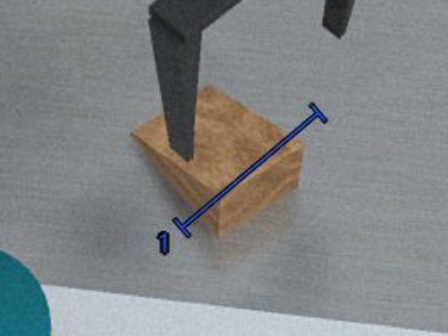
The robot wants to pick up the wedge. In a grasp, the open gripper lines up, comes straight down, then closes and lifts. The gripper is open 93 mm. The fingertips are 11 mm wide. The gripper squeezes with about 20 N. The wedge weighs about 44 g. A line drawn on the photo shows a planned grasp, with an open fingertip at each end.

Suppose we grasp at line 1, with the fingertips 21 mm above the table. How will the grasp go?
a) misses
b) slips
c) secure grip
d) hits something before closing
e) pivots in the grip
c
